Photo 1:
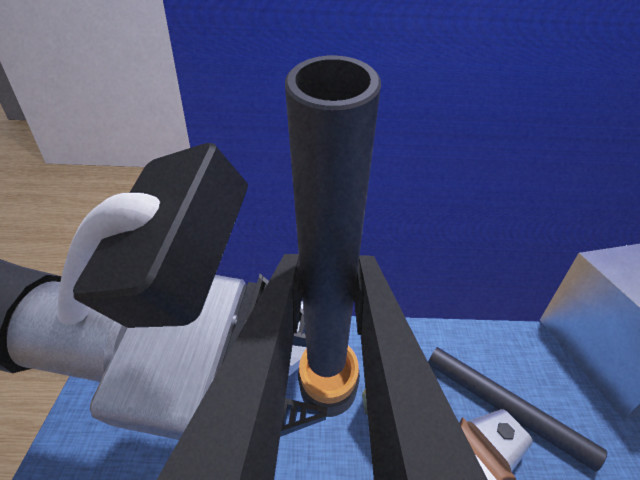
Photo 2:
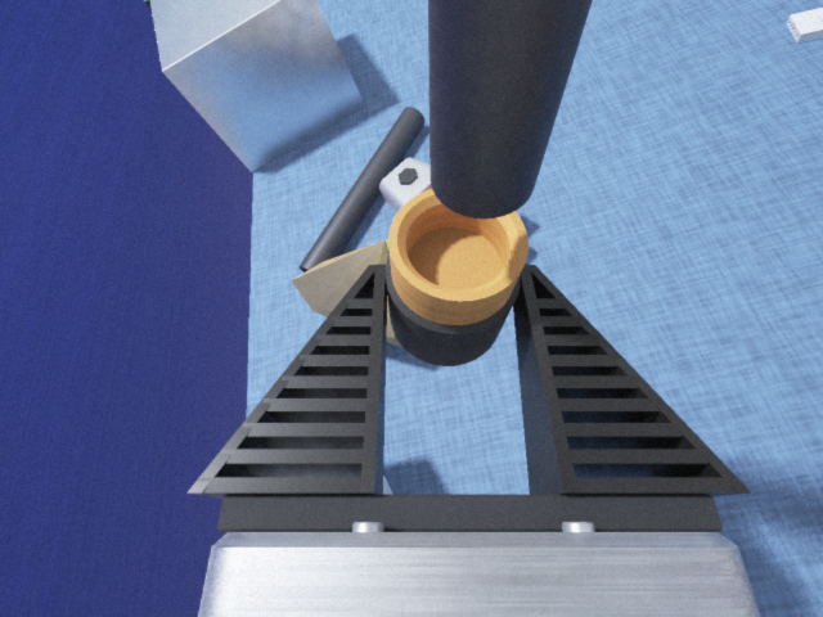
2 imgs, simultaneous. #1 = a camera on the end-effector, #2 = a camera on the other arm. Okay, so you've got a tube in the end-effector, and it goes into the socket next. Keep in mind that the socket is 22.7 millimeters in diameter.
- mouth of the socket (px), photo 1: (328,366)
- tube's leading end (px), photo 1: (326,357)
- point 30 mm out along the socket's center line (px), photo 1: (329,345)
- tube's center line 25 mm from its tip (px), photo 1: (327,335)
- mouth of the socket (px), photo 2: (458,239)
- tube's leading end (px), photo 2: (482,176)
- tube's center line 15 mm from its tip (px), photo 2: (493,99)
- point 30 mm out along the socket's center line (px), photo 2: (478,121)
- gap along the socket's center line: 19.2 mm
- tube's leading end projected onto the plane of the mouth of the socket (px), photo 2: (468,241)
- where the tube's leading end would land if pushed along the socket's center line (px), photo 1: (326,370)
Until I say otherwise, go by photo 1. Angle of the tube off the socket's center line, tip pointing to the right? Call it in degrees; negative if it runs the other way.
-0.4
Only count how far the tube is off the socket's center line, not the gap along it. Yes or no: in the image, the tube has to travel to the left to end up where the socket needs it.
No
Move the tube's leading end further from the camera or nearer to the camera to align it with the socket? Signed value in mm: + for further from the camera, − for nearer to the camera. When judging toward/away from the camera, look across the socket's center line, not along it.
+2.0
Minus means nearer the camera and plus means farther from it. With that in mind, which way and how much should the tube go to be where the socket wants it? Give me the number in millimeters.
+2.0 mm
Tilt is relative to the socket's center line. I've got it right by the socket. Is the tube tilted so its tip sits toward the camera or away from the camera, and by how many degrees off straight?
Tip toward the camera, 2.7°
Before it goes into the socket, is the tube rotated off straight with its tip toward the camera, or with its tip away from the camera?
It's rotated with its tip toward the camera.
